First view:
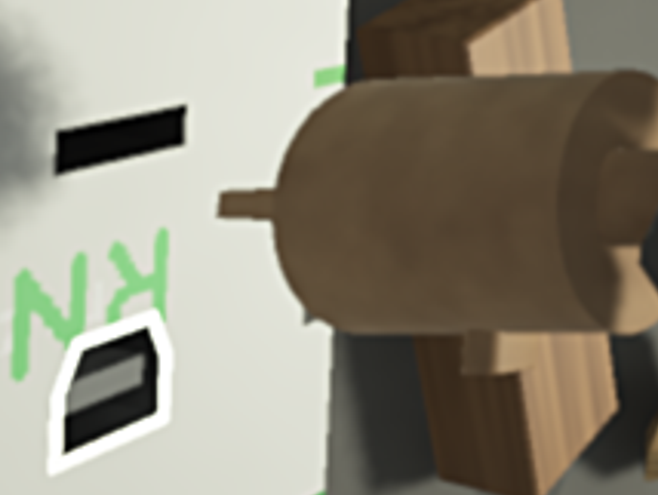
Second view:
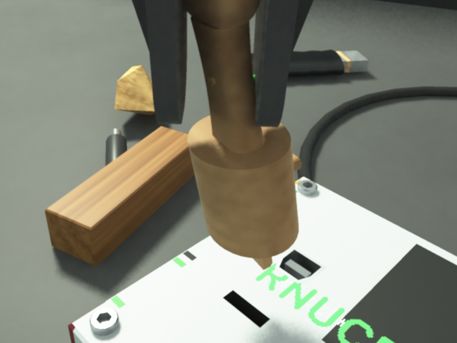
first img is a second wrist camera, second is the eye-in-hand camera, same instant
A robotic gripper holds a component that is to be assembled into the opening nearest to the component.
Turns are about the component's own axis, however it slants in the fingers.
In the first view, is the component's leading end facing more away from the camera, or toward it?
Away
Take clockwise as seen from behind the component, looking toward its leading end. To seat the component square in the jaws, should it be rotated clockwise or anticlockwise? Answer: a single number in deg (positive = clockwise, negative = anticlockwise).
30
